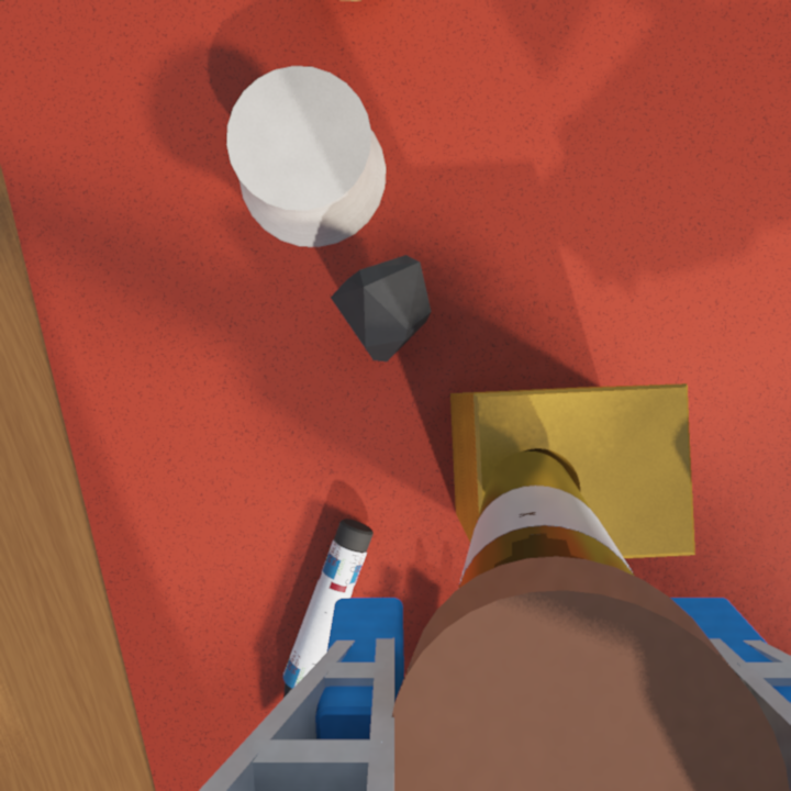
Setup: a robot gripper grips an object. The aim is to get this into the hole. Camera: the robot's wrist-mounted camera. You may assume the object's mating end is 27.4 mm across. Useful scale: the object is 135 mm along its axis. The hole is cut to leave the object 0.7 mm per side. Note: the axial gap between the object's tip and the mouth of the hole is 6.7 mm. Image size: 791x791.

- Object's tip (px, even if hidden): (529, 492)
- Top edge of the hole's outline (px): (538, 448)
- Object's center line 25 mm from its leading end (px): (532, 509)
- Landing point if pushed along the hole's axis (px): (524, 489)
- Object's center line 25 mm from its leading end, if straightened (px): (551, 509)
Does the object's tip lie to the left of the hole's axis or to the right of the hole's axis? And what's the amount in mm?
4.6 mm left
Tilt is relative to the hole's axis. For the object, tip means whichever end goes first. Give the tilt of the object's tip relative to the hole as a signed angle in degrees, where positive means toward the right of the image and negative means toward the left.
+12°
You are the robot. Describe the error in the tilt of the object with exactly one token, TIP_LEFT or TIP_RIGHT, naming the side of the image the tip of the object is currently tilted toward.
TIP_RIGHT
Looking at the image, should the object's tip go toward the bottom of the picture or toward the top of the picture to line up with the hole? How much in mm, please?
0.5 mm down
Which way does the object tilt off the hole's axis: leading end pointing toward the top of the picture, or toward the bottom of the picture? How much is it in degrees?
0°
